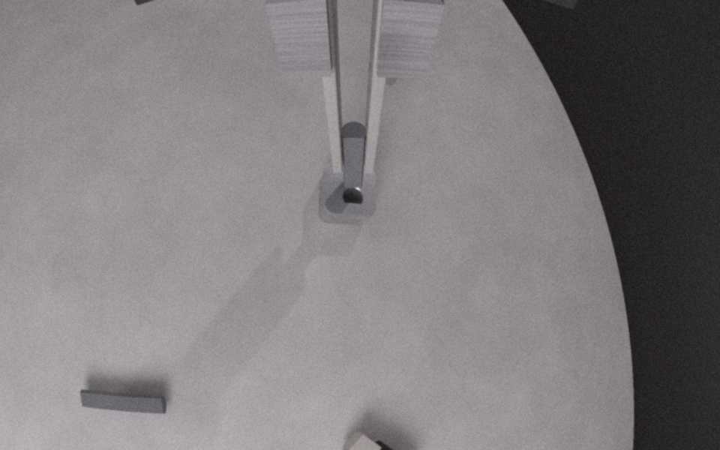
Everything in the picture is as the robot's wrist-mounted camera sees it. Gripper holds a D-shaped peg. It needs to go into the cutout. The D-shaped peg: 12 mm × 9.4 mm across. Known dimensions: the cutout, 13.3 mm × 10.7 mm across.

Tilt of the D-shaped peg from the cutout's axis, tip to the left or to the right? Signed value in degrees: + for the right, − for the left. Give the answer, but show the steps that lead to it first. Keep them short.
Tip at x=353, y=182
50 mm back along its center line: x=353, y=143
If it were straight, that would be at x=380, y=146
The difference has a component of 25.7 px to the left
At about 1.91 px/mm, that's 25.7 / 1.91 = 13.5 mm
Its tail end leans asin(13.5 / 50) = 16° that way, so its tip points to the right
Answer: 16
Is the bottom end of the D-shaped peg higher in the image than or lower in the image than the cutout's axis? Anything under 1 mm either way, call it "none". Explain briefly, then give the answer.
Tip at x=353, y=182, cutout at x=353, y=196
Gap along the axis ≈ 1.8 mm
Pushed straight in, it lands at x=352, y=183
Its miss has a component of 12.8 px toward the top of the picture
Scale that way ≈ 1.45 px/mm
Offset = 12.8 / 1.45 = 8.8 mm
Answer: higher
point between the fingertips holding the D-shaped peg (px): x=353, y=155
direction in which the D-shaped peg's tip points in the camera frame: [-0.02, 0.27, 0.96]
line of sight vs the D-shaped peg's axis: 23°
